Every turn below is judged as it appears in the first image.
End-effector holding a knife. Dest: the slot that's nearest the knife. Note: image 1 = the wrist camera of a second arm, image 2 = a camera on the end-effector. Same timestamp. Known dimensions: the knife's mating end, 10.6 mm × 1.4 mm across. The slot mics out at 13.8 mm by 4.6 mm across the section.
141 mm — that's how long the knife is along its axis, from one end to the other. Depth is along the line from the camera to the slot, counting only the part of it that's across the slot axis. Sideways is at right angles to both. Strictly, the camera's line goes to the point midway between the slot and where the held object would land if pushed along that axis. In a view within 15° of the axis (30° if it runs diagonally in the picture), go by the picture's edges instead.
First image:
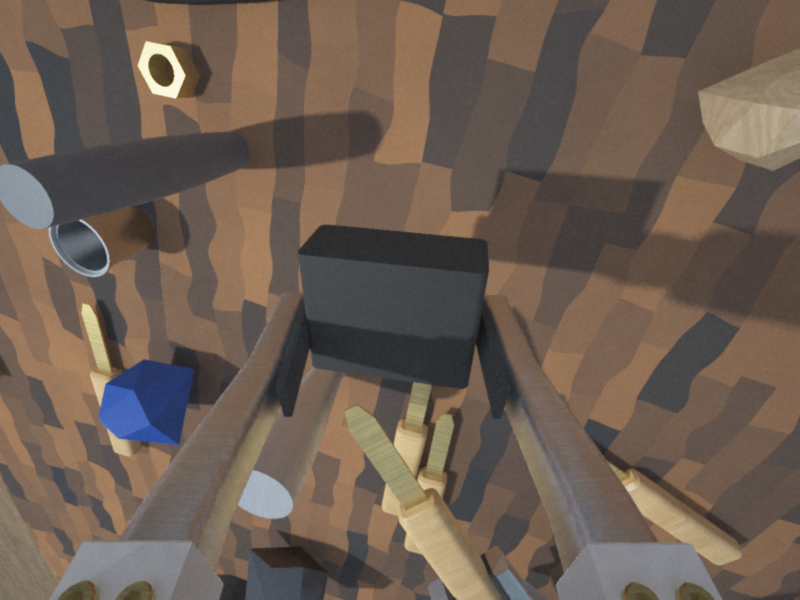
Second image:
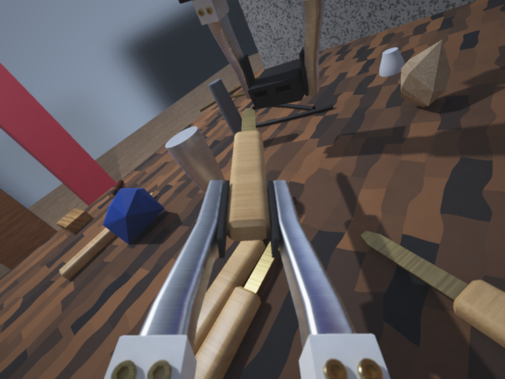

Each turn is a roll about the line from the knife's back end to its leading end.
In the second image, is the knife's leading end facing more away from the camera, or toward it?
Away

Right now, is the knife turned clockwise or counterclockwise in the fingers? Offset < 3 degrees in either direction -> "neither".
Clockwise
